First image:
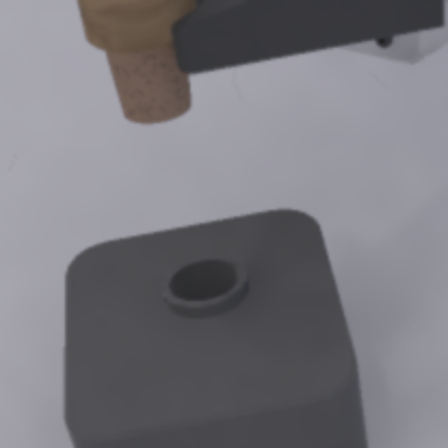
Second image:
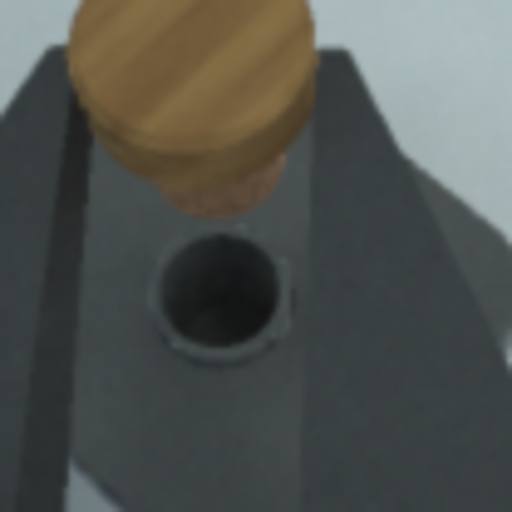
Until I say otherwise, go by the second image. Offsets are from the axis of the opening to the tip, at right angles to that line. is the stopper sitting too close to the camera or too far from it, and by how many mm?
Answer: too close to the camera, 2 mm

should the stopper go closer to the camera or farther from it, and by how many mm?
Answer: farther from the camera, 2 mm

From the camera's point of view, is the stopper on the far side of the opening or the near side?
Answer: The near side

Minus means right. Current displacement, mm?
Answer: -4 mm

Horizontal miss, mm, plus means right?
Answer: 4 mm

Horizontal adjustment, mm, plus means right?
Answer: -4 mm
